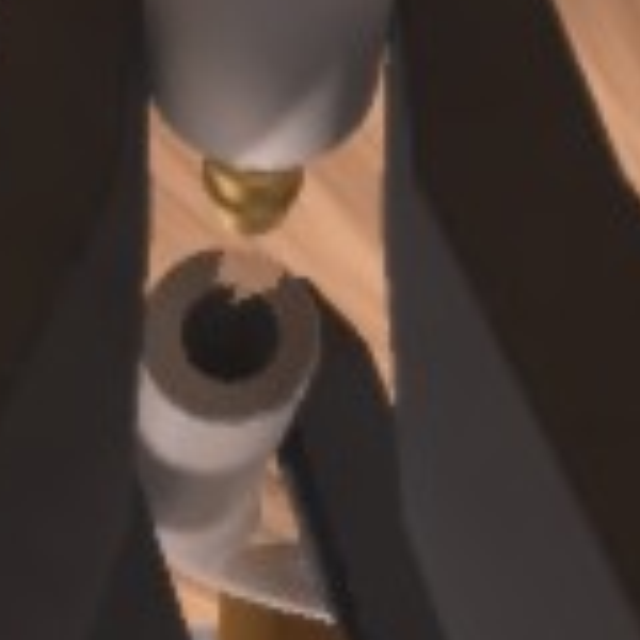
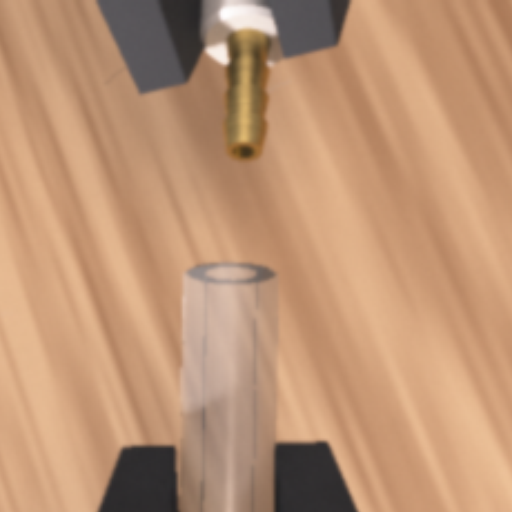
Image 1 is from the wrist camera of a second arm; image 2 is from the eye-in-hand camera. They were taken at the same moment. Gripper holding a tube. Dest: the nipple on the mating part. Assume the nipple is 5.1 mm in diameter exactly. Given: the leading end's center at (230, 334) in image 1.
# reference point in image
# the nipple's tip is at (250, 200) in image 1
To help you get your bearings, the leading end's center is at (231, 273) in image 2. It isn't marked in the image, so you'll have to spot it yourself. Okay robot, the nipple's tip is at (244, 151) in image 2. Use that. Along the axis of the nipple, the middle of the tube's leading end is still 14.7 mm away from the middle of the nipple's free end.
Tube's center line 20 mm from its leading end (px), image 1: (206, 407)
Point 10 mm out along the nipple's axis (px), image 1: (244, 283)
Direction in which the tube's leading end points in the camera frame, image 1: [0.09, -0.31, -0.95]
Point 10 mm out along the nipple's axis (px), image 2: (241, 236)
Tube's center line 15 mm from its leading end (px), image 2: (229, 414)
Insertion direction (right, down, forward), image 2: [0.04, -0.98, 0.19]
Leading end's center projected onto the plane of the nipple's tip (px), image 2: (236, 148)
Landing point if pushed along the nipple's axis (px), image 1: (239, 217)

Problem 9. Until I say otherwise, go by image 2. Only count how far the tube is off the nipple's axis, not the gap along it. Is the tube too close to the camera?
Yes.

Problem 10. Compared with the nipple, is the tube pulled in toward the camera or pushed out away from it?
Pulled in

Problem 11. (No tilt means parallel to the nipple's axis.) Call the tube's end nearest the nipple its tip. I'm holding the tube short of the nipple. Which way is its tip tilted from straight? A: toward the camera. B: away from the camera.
A

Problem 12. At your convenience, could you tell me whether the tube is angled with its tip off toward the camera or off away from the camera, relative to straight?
Toward

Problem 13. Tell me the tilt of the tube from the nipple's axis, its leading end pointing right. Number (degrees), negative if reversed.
-1

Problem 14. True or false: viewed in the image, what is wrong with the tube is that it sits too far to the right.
False

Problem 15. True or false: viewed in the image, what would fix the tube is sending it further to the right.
True
